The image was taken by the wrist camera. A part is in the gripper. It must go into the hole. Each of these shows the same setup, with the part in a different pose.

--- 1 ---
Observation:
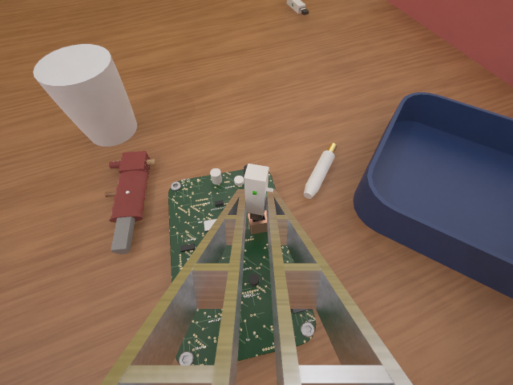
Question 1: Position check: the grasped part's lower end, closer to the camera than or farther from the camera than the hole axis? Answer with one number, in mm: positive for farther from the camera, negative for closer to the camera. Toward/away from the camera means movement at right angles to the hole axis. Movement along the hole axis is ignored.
-0.8

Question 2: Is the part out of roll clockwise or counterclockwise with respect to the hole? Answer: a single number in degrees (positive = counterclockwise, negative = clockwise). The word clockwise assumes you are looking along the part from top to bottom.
-24

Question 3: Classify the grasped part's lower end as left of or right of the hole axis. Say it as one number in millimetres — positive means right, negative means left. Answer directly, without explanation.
-1.1
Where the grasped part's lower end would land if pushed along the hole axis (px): (256, 219)

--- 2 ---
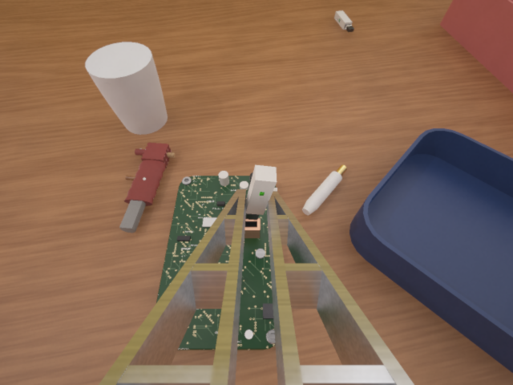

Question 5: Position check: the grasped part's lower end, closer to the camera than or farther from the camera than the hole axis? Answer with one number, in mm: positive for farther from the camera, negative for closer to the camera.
-2.2

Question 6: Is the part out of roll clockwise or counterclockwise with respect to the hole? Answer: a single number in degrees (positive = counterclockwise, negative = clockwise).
0

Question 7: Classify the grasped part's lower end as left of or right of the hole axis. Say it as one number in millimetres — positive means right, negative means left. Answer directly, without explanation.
0.2
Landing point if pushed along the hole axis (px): (251, 227)

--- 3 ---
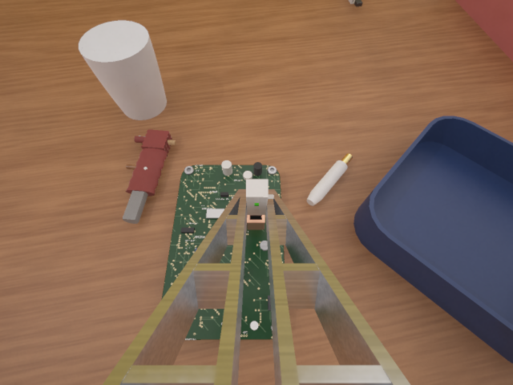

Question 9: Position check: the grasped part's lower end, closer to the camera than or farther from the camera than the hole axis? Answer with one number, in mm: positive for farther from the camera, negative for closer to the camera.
-1.4

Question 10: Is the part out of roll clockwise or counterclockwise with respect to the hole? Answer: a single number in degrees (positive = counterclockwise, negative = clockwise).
0

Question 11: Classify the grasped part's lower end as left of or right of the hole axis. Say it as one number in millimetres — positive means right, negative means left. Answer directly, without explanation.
0.2
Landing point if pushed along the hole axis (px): (256, 218)

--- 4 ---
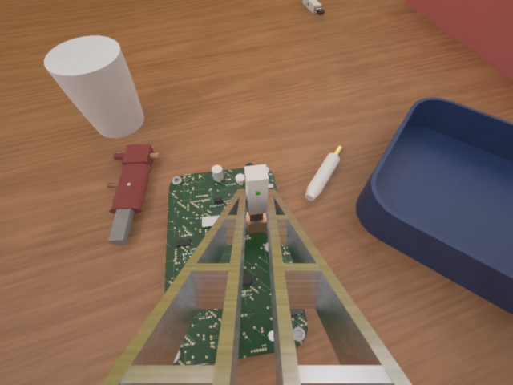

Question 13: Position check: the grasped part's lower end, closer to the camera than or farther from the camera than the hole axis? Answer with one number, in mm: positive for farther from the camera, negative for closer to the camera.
-0.1

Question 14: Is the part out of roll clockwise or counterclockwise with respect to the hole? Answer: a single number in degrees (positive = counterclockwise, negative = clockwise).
0

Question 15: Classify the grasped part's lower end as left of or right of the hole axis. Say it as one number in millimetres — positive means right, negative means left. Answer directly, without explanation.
0.0
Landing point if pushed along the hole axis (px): (256, 217)
